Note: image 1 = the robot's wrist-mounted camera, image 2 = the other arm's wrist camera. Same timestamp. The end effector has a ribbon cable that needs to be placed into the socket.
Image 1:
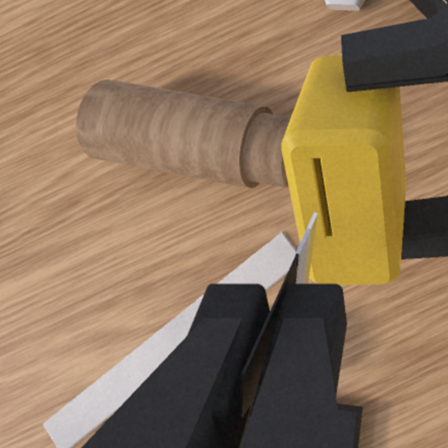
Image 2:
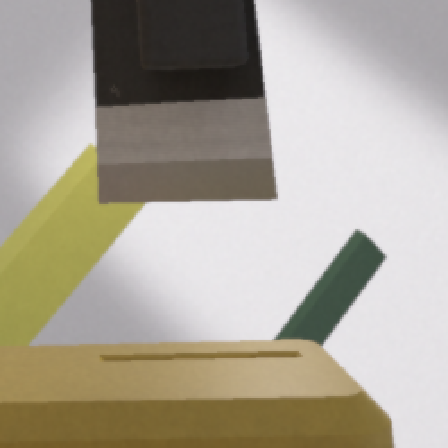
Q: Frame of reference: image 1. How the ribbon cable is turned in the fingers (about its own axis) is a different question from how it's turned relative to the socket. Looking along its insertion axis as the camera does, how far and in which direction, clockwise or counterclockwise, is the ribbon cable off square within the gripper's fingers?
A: It's 12° clockwise off square in the fingers.
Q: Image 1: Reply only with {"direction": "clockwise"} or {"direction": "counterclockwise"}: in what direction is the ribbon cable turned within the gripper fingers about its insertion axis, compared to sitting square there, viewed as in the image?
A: {"direction": "clockwise"}
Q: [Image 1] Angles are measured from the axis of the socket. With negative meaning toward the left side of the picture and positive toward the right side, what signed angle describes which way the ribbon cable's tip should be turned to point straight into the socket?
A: -7°
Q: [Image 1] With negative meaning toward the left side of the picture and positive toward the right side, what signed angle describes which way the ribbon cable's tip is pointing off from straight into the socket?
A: +7°
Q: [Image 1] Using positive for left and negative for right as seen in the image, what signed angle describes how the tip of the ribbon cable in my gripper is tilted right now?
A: -7°
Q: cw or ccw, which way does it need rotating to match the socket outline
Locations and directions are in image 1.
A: ccw
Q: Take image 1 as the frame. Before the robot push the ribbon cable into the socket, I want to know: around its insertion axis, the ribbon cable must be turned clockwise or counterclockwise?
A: Counterclockwise
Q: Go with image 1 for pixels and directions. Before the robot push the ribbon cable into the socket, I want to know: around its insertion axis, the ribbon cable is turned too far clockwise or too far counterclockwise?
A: Too far clockwise
